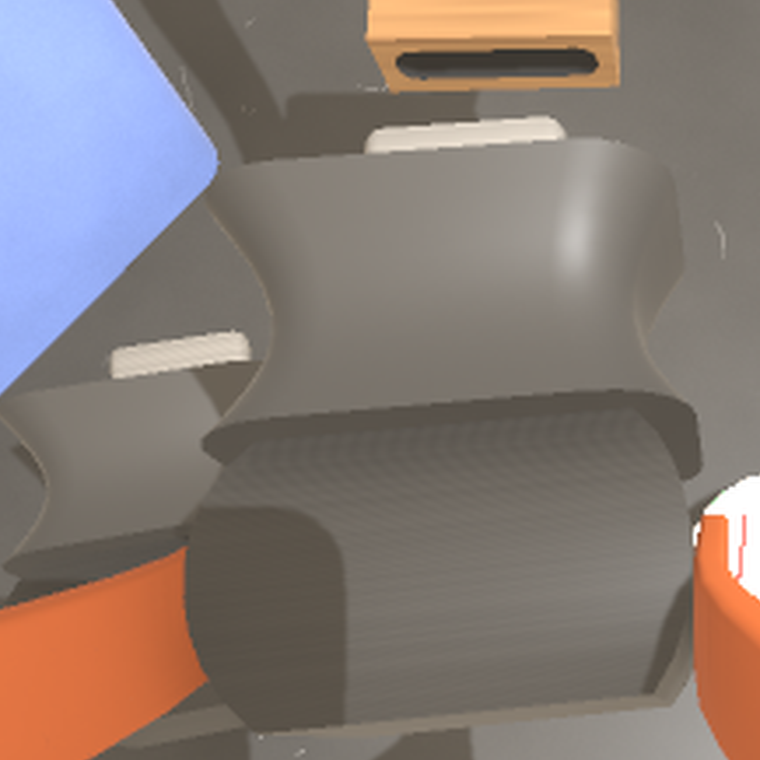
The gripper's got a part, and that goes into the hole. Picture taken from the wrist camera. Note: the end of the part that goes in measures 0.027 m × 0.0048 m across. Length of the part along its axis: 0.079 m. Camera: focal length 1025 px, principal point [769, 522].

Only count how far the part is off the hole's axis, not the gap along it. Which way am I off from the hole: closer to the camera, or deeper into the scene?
Deeper into the scene.
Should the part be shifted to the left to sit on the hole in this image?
No
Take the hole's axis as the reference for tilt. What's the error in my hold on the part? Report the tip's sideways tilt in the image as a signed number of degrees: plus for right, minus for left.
-4°
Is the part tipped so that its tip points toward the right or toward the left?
Its tip points toward the left.
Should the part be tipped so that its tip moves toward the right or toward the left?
Its tip should move toward the right.
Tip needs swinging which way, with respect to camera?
Away from the camera.
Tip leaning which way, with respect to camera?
Toward the camera.
